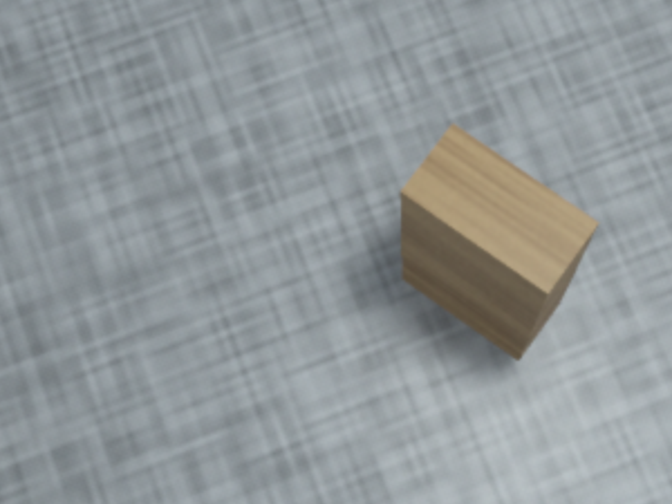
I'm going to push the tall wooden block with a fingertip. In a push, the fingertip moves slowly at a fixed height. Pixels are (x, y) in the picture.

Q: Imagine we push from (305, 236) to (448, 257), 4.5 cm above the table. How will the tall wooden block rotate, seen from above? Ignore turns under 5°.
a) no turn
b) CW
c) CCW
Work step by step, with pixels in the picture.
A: In the picture, it goes mostly right.
The center of mass is at (489, 254). Projected to the push's height, it's at (486, 265).
The push's line passes through the center of mass.
Pushing right, through the center of mass, slides it with almost no turn.
Answer: a
